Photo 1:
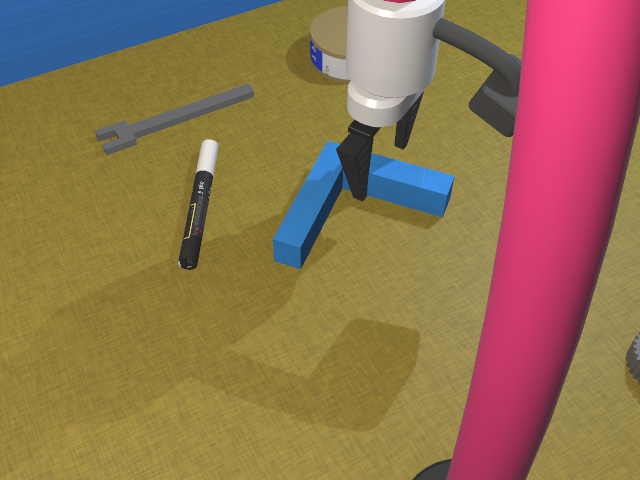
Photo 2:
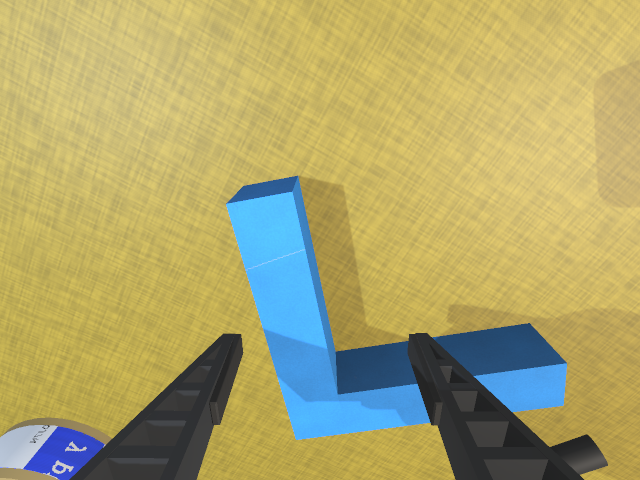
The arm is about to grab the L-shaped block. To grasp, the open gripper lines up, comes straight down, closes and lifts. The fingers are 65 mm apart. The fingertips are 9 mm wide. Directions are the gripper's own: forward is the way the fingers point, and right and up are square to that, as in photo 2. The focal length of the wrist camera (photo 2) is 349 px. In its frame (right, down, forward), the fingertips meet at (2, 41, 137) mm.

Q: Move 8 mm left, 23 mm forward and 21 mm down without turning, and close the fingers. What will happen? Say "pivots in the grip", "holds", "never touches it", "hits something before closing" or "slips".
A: holds
